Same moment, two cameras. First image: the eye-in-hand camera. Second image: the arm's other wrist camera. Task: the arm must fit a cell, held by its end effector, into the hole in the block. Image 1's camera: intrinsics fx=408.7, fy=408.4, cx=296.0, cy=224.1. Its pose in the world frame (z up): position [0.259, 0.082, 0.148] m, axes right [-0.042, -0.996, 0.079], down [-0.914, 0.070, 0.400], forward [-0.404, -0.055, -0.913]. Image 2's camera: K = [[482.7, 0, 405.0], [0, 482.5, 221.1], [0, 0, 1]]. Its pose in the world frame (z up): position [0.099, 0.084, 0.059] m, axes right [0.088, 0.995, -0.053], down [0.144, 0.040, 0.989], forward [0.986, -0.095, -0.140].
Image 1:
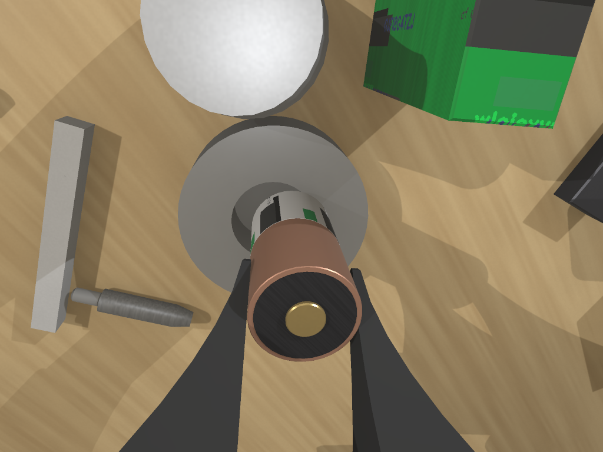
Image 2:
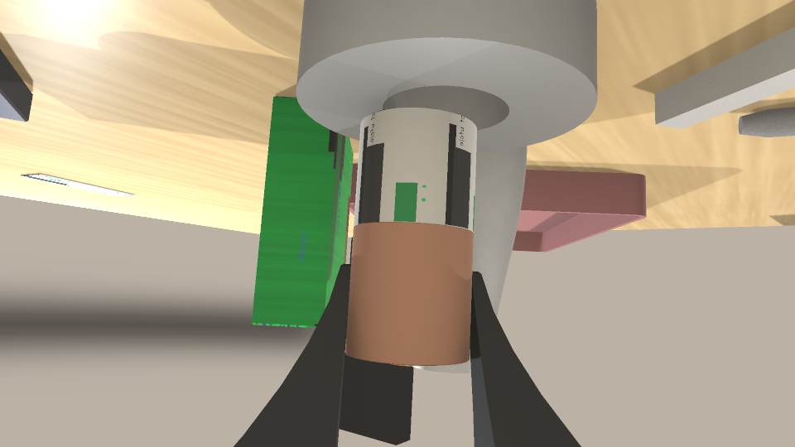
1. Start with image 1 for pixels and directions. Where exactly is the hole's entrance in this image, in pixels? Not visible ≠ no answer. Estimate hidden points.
(273, 221)

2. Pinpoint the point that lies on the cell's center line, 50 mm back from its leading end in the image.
(305, 317)

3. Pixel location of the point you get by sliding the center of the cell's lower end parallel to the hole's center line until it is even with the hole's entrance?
(289, 222)

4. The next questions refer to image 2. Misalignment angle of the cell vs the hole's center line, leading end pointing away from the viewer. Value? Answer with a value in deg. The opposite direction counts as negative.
0

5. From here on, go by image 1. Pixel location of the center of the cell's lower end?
(290, 227)

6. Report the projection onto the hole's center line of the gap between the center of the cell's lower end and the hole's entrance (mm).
4 mm

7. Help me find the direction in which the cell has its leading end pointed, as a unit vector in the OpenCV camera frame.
[-0.08, -0.40, 0.91]

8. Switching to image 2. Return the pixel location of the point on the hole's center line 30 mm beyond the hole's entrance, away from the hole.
(439, 244)

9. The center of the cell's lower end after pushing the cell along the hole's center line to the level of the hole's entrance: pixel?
(419, 110)

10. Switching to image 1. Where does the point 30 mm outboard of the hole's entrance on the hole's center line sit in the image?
(276, 264)

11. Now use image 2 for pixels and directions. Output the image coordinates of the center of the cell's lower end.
(418, 127)

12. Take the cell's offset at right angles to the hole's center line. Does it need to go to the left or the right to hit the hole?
right

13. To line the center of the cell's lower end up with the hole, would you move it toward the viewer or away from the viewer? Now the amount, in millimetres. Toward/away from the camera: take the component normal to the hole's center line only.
0 mm

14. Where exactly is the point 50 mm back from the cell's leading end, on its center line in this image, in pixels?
(407, 356)

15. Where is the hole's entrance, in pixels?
(445, 112)

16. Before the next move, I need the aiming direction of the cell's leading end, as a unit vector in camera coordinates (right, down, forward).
[0.05, -0.99, 0.14]
